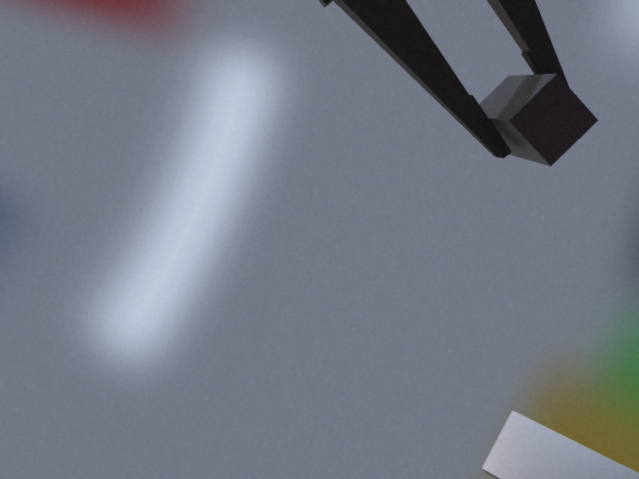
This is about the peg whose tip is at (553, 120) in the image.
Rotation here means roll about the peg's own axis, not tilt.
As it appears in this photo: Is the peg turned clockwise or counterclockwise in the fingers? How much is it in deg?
8° counterclockwise
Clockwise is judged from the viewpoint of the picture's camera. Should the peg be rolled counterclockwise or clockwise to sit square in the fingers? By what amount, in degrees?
8° clockwise
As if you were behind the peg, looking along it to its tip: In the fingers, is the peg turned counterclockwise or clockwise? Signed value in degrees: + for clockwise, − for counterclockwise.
8
